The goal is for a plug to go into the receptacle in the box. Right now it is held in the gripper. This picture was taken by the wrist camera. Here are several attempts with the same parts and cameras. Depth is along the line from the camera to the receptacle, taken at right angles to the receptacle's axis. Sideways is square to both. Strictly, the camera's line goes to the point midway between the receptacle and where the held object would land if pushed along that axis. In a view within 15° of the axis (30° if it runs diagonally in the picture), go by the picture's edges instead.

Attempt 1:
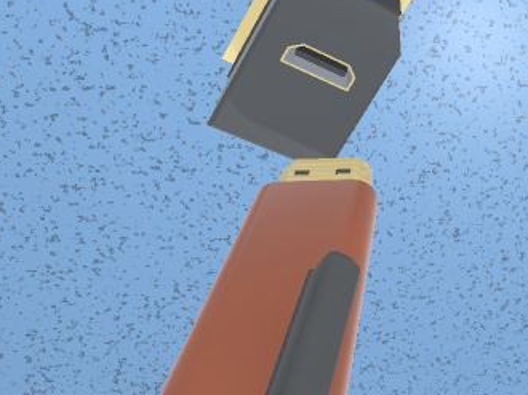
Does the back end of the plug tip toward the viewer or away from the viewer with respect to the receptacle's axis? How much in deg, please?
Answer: Toward, 3°
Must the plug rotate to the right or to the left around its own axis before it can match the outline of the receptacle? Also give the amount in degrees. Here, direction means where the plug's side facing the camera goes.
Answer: Right, 32°
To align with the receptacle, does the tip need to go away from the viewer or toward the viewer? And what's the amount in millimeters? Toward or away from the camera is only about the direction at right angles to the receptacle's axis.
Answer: Toward, 1 mm
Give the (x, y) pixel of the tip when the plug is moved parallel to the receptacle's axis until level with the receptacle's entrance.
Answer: (340, 74)

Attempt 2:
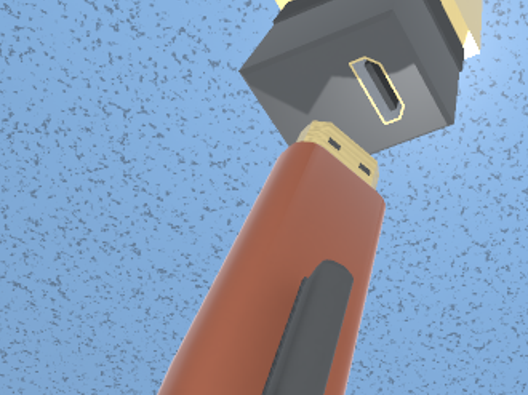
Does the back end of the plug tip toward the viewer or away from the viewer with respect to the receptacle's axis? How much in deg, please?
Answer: Toward, 2°
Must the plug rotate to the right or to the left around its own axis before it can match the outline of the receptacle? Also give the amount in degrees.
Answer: Right, 19°
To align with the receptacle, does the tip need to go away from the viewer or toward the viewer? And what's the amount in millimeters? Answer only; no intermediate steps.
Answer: Away, 2 mm
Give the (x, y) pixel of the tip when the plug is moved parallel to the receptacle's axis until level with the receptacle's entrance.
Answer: (371, 76)

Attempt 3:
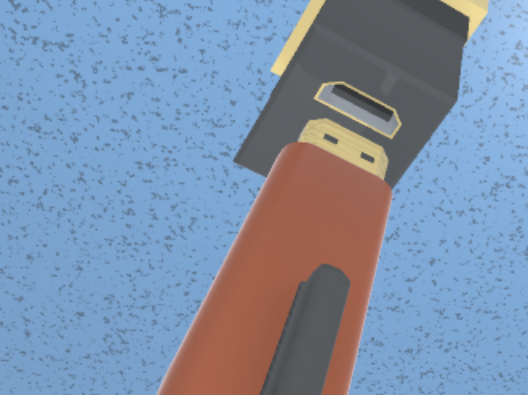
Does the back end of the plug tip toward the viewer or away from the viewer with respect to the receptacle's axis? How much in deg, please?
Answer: 0°
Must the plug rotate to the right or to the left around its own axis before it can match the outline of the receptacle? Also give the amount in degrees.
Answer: 0°
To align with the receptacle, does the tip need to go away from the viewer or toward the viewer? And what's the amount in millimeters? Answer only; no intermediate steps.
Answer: 0 mm
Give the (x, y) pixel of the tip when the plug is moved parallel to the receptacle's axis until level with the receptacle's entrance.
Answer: (361, 107)

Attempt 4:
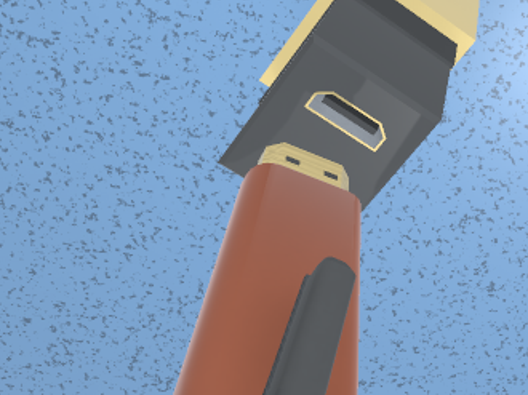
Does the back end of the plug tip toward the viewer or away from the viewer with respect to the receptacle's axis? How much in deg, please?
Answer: Toward, 6°
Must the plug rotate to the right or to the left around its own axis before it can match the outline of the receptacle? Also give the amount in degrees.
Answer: Right, 6°
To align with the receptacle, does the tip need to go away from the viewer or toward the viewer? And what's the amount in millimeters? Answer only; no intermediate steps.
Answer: Toward, 2 mm
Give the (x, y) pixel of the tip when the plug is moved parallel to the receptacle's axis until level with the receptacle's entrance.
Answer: (329, 119)

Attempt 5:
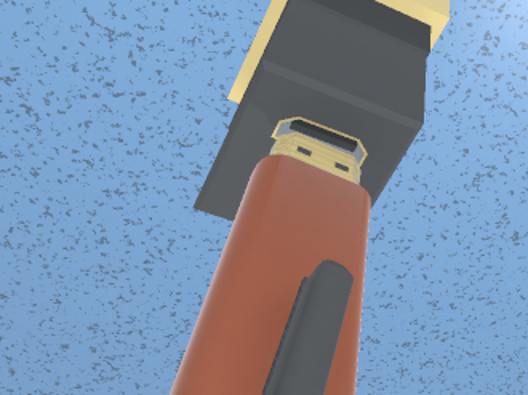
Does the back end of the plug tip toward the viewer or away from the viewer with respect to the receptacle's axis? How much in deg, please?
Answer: Toward, 6°
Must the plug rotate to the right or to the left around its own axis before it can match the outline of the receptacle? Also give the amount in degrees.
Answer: Left, 4°
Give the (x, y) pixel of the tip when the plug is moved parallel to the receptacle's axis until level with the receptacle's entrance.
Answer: (323, 140)

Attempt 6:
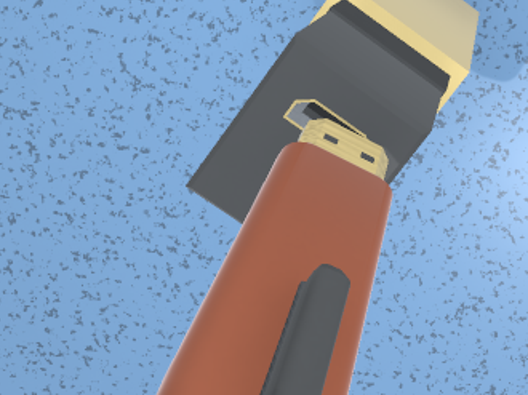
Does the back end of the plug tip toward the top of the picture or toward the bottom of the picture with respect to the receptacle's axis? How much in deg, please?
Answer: Down, 14°
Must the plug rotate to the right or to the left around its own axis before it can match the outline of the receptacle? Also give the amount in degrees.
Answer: Right, 4°
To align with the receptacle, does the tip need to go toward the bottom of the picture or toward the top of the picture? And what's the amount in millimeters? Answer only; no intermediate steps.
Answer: 0 mm
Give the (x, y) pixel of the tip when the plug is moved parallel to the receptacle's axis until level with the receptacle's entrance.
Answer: (355, 130)

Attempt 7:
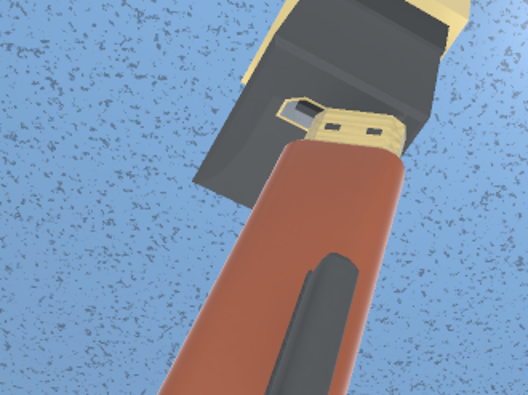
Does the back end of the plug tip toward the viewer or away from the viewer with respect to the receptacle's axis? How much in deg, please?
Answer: Away, 8°
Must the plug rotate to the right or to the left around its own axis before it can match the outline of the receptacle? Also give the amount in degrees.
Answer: Right, 28°
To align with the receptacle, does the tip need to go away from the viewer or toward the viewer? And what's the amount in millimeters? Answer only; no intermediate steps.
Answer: Away, 5 mm
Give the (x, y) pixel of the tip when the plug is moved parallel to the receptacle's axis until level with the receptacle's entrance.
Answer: (365, 110)

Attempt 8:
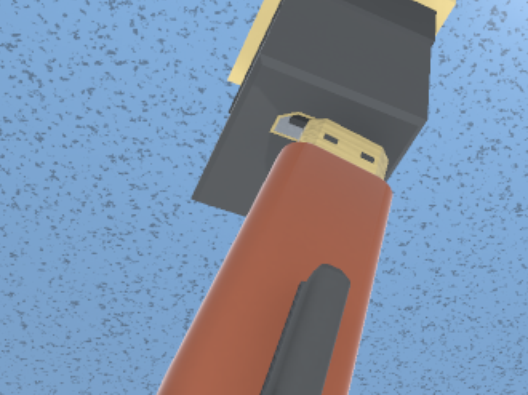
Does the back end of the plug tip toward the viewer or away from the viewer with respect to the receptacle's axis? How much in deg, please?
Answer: Toward, 5°
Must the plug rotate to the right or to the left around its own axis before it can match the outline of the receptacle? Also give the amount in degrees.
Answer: Left, 3°
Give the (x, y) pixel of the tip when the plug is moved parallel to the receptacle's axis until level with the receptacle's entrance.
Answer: (349, 138)
